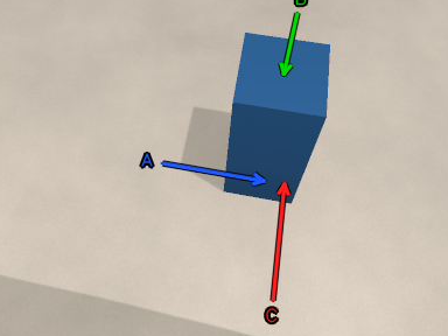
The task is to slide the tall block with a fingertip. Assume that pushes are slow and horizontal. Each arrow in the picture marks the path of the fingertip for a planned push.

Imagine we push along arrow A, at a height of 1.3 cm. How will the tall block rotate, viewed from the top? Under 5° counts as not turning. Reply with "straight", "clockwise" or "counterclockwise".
counterclockwise
